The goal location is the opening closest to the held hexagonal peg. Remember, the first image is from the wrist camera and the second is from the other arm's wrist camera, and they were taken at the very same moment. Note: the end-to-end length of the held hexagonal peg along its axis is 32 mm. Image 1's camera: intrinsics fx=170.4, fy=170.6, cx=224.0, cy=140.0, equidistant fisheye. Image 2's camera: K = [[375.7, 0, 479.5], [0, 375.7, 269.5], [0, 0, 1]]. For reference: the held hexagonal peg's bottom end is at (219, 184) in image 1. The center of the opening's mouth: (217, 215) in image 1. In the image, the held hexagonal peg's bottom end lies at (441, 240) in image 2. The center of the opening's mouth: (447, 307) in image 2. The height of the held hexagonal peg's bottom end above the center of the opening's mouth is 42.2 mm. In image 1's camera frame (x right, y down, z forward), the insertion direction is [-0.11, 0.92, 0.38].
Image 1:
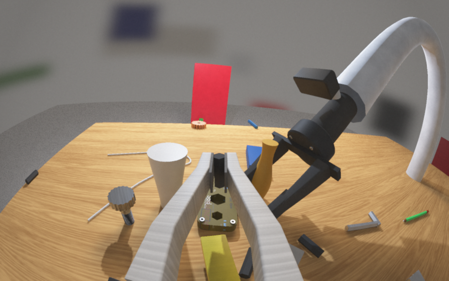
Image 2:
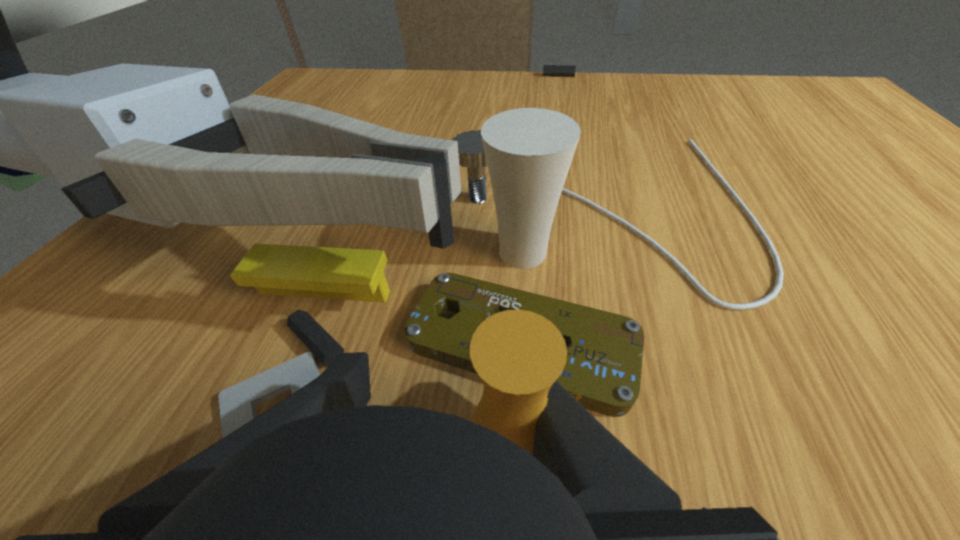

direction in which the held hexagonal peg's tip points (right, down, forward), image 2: [0.04, 0.76, 0.65]
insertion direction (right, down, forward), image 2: [0.04, 0.68, 0.73]
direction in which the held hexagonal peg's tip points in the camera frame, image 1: [0.00, 0.91, 0.42]
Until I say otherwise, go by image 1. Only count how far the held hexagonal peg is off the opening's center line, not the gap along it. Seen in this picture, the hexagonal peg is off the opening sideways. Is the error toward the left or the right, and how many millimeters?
Toward the left, 1.3 mm
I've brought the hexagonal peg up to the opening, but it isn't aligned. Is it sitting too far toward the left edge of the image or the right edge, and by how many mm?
The left edge, 1.3 mm
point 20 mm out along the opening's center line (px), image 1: (218, 202)
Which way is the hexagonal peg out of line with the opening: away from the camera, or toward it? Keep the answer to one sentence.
It is out of line away from the camera.
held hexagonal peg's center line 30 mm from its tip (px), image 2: (432, 168)
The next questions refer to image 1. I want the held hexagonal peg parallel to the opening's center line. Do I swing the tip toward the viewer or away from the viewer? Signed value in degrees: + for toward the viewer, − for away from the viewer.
+2.5
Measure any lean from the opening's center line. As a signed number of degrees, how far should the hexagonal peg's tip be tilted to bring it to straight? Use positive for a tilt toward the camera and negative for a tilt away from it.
+2.5°
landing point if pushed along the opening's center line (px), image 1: (216, 214)
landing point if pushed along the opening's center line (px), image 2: (452, 306)
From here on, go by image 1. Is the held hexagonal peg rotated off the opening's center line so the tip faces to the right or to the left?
right
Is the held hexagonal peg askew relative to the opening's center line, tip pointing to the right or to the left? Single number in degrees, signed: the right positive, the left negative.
+6.0
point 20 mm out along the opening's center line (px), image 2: (442, 279)
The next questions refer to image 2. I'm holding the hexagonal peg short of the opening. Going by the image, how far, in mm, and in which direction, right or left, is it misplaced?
2.3 mm, right
